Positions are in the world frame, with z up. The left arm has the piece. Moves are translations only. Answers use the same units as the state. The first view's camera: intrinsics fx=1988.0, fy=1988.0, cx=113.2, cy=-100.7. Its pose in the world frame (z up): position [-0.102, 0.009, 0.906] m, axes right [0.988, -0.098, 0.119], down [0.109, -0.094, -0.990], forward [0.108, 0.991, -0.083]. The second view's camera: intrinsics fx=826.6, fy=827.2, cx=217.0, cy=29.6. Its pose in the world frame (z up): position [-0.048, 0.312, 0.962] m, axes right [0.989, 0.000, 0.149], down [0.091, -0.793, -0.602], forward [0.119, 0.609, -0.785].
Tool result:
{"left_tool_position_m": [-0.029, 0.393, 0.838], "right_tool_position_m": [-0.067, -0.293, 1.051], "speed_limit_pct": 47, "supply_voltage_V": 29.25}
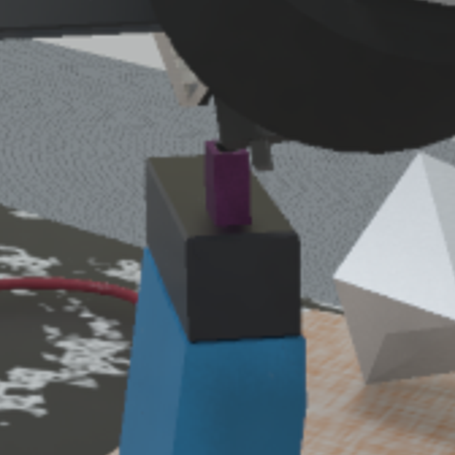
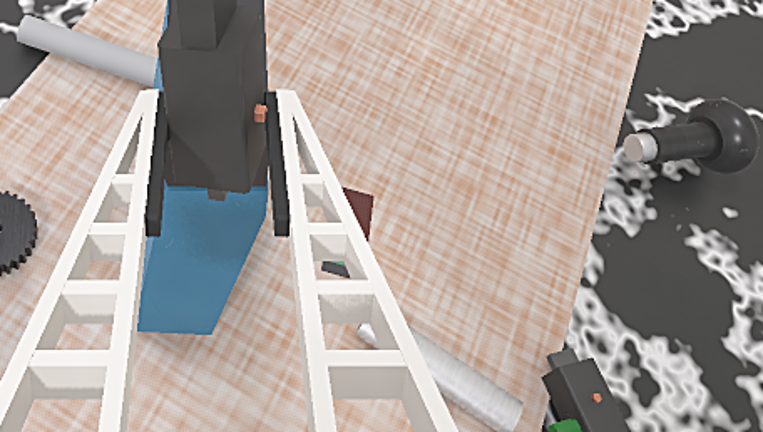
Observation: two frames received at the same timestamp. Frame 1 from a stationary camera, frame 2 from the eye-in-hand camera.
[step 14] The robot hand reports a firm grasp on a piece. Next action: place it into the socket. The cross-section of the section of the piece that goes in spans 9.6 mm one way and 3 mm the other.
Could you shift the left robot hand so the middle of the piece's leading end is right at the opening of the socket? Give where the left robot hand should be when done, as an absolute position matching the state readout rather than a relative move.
[-0.031, 0.427, 0.835]
